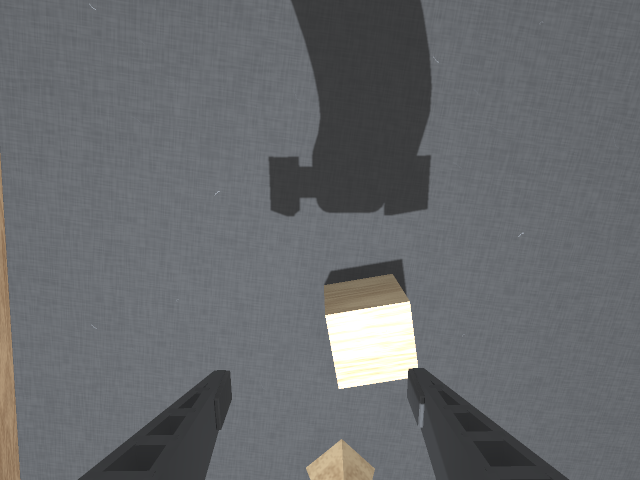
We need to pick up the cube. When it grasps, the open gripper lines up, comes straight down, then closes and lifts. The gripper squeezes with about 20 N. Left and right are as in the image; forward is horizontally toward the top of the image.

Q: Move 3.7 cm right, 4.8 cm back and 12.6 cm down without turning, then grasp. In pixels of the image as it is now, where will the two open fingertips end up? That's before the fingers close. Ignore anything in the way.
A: (326, 335) and (412, 334)

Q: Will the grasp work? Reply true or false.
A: true

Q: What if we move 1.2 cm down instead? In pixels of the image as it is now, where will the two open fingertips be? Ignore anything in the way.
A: (238, 365) and (399, 363)

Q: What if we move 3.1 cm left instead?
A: (143, 384) and (320, 382)
